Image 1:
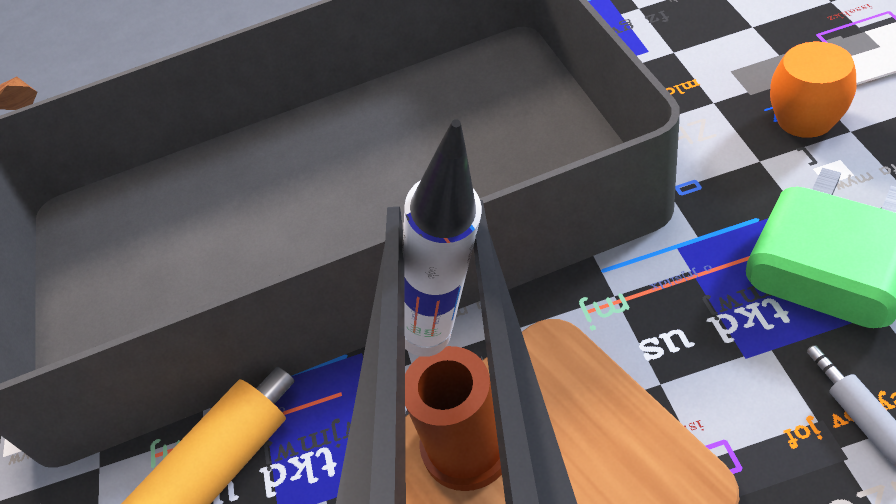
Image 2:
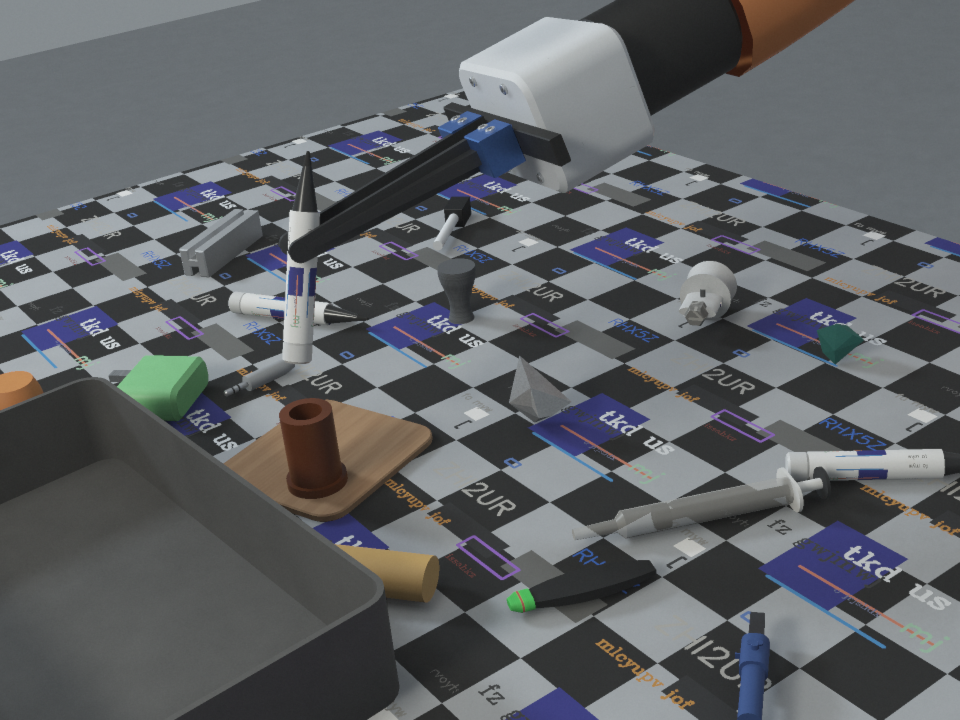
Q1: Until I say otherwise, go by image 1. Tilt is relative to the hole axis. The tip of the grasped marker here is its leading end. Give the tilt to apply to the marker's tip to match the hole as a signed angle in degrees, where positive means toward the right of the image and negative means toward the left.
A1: +9°
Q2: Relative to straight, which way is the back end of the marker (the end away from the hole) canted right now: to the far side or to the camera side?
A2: Camera side
